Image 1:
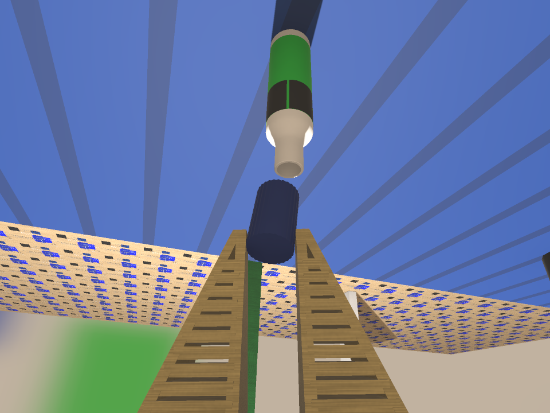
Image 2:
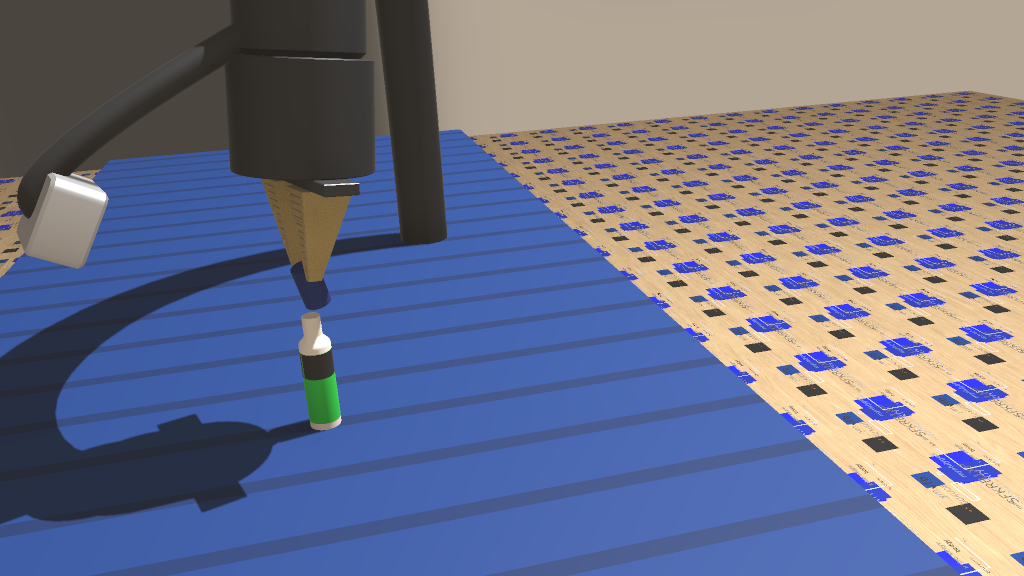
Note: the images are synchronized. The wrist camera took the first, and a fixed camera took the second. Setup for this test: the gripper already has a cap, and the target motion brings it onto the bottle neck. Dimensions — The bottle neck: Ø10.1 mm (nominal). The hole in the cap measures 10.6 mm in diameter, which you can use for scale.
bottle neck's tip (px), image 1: (288, 169)
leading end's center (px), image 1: (278, 195)
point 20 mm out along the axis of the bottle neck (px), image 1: (288, 221)
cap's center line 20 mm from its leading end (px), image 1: (271, 240)
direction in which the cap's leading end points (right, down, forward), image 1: [0.12, -0.70, 0.71]
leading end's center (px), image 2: (318, 302)
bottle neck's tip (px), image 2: (310, 315)
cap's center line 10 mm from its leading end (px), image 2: (312, 287)
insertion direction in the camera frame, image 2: [0.04, 0.93, 0.37]
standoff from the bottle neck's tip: 7.9 mm
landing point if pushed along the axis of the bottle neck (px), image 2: (320, 315)
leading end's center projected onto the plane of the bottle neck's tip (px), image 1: (278, 177)
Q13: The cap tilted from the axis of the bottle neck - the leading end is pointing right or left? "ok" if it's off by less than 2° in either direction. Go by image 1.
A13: right
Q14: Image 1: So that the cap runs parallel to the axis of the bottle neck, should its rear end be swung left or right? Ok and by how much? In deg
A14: right, 5°
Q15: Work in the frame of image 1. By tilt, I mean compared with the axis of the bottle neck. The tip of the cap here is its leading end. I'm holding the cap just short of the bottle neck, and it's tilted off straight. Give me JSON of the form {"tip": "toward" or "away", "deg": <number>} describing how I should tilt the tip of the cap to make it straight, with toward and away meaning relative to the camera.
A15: {"tip": "toward", "deg": 15}
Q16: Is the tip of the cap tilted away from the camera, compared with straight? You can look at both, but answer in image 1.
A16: Yes
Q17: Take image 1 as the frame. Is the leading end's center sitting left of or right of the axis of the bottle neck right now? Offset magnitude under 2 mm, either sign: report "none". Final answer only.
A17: left
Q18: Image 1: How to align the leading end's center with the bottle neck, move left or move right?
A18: right
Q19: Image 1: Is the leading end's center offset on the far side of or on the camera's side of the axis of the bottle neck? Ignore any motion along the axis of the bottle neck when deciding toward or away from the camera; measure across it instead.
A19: far side
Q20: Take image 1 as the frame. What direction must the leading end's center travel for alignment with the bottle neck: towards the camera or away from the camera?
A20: towards
